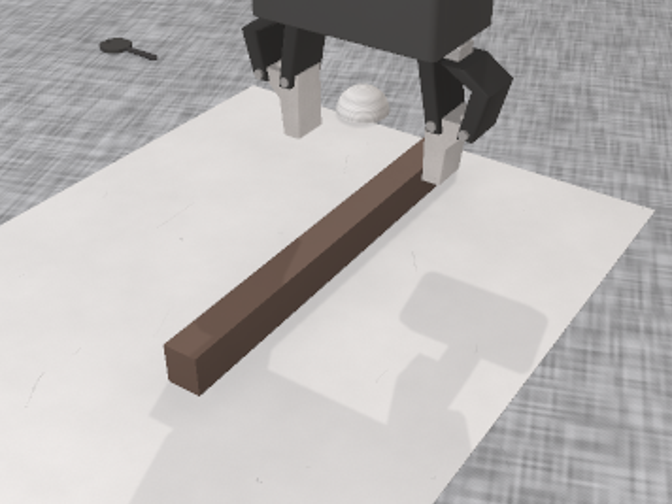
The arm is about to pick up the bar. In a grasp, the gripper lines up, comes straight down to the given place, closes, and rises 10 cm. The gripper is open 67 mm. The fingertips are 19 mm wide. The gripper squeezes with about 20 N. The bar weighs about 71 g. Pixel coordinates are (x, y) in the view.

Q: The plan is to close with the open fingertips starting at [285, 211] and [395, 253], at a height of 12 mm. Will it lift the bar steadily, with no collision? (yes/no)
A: yes
